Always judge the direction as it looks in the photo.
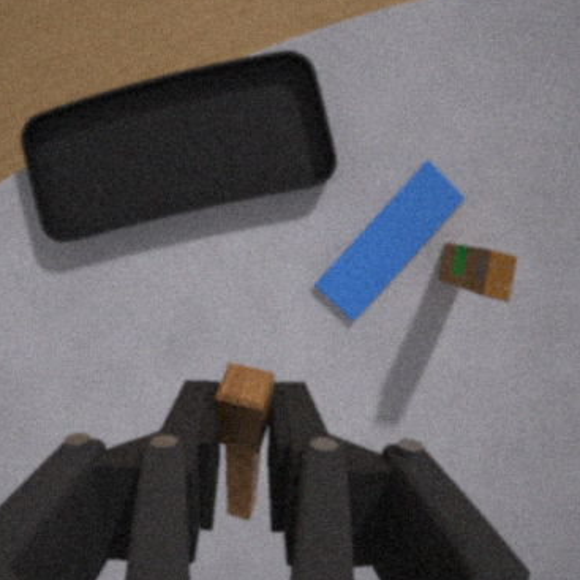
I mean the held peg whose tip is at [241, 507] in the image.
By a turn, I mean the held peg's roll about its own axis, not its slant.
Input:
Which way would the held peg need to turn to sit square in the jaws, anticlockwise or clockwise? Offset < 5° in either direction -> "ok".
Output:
anticlockwise
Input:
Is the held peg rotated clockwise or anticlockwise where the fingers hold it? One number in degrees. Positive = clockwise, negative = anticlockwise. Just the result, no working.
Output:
16
